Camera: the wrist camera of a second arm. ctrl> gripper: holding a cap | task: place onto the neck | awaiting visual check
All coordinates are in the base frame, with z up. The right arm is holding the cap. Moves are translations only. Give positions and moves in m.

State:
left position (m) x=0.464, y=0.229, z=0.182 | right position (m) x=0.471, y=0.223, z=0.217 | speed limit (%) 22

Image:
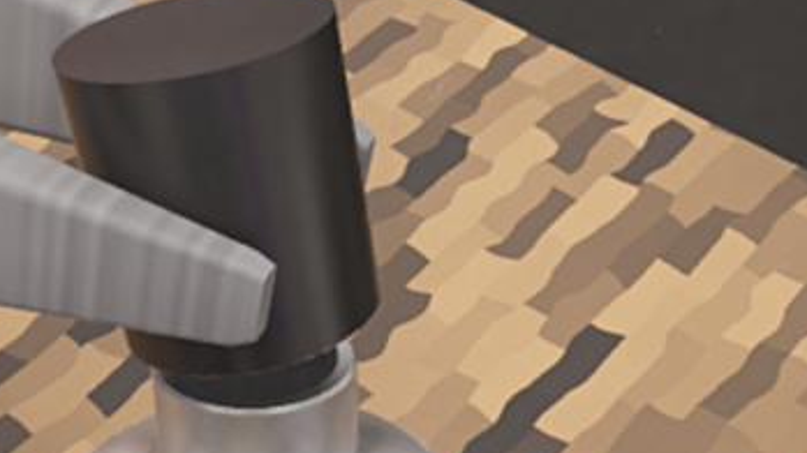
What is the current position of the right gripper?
x=0.471, y=0.223, z=0.217
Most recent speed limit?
22%
